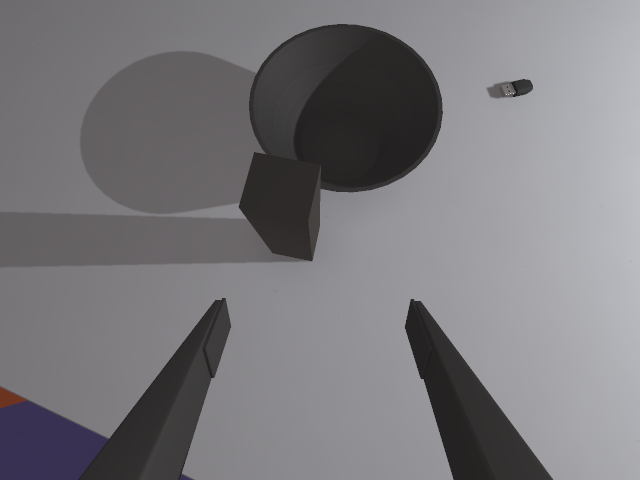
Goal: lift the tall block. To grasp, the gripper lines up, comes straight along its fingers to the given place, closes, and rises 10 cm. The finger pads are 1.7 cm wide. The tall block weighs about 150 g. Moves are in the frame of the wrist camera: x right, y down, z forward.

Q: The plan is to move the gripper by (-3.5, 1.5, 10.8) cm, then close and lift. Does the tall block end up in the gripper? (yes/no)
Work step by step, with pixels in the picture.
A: Open fingertips: (225, 299) and (325, 300)
Their height above the table: 3.4 cm
Way in: clear.
Between the pads: nothing. They close 4.4 cm short of it.
Answer: no

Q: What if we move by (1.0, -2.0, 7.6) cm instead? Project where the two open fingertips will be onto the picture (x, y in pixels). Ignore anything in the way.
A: (275, 256) and (390, 257)
